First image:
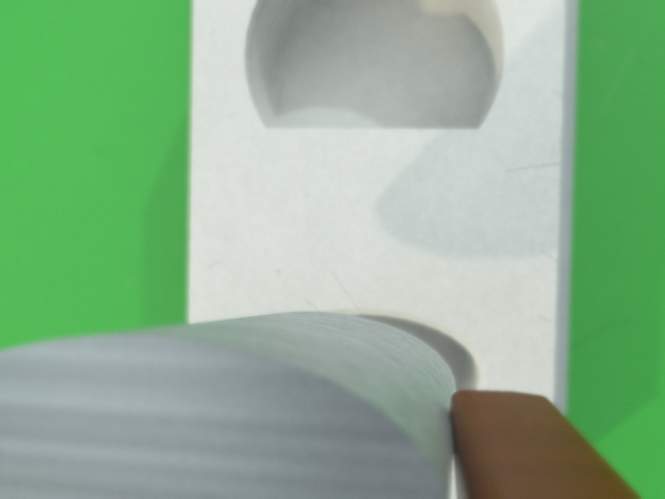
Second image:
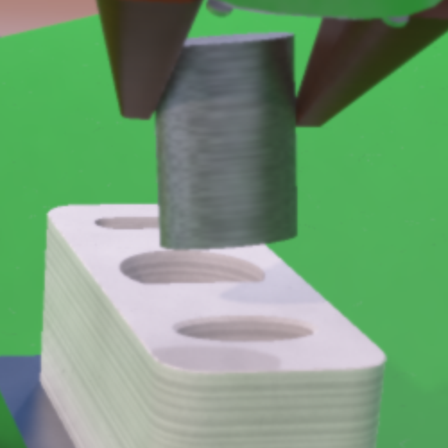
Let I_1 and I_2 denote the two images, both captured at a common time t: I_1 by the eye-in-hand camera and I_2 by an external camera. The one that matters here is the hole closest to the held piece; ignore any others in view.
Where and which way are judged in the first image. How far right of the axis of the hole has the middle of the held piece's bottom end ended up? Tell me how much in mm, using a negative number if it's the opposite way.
-4.3

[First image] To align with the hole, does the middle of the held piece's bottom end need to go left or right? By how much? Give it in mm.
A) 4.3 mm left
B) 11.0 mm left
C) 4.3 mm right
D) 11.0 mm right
C

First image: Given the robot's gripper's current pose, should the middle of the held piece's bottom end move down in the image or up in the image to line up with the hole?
Down

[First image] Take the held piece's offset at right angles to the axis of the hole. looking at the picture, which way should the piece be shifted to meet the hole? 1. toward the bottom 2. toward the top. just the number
1

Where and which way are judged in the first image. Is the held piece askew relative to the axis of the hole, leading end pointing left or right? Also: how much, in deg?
Right, 5 deg

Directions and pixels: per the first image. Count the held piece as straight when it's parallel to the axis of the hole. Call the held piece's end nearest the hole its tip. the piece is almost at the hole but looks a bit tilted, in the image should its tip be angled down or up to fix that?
its tip should be angled up.

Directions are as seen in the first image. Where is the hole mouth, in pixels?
[365, 373]

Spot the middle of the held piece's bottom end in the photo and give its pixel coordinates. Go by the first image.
[315, 382]

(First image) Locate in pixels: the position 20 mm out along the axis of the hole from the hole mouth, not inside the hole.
[354, 410]

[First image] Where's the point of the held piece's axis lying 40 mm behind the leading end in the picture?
[164, 475]

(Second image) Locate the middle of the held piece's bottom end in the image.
[228, 240]

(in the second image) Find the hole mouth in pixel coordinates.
[245, 328]

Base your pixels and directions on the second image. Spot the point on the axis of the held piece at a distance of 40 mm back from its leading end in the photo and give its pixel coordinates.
[223, 54]

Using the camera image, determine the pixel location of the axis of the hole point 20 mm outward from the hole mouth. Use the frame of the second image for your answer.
[252, 240]

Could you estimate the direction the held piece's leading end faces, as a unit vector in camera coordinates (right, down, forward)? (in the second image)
[0.07, 0.96, 0.26]

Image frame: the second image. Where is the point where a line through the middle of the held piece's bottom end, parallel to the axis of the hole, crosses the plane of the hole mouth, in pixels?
[222, 324]

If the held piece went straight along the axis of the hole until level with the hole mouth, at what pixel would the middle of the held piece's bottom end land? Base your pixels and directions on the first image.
[333, 352]
